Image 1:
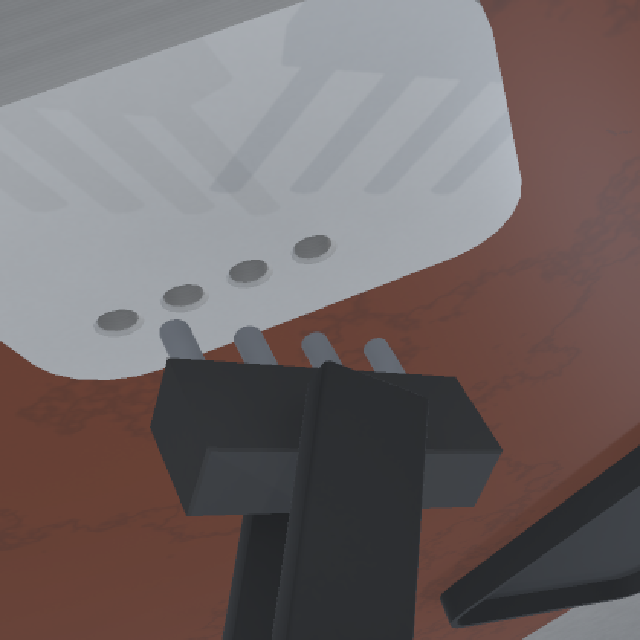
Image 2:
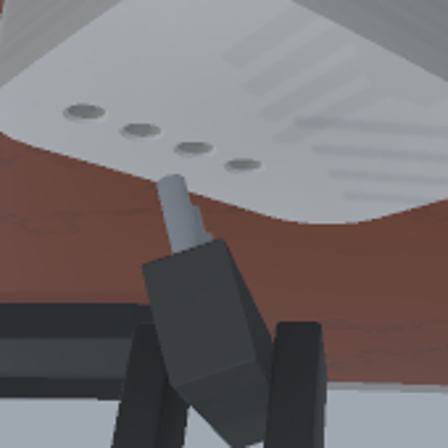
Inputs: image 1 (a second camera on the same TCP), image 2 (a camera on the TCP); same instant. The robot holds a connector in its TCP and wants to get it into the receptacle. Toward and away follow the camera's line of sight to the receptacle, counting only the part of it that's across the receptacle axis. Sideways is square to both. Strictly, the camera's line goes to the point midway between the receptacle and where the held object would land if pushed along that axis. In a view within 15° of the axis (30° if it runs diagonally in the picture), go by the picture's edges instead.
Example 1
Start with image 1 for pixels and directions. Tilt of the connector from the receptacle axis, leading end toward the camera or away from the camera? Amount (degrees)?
Away, 18°
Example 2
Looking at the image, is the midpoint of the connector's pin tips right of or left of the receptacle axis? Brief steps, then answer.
Leading end at (282, 340), receptacle at (217, 286)
Gap along the axis ≈ 9.6 mm
Pushed straight in, it lands at (256, 272)
Its miss has a component of 41.1 px right
Scale that way ≈ 8.82 px/mm
Offset = 41.1 / 8.82 = 4.7 mm
Answer: Right
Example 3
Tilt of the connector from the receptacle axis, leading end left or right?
Left
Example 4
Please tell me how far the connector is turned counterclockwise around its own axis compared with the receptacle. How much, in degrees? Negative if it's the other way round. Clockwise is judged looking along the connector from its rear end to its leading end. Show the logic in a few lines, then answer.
Across its leading end, its midline runs from (161, 330) to (385, 348)
Matched to the receptacle, that would run from (176, 394) to (384, 287)
So it's rolled about 41° clockwise
Answer: -41
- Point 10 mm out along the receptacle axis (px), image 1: (244, 357)
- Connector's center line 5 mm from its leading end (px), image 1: (296, 367)
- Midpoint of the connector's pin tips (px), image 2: (193, 225)
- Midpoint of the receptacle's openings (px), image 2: (169, 141)
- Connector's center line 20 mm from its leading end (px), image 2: (233, 377)
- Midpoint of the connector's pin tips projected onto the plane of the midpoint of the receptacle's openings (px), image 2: (199, 152)
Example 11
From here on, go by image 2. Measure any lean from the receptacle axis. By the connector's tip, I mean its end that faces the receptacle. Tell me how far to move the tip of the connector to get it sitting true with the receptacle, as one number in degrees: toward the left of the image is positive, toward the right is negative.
-16°
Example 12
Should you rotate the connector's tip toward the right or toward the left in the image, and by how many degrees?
Toward the right, 16°
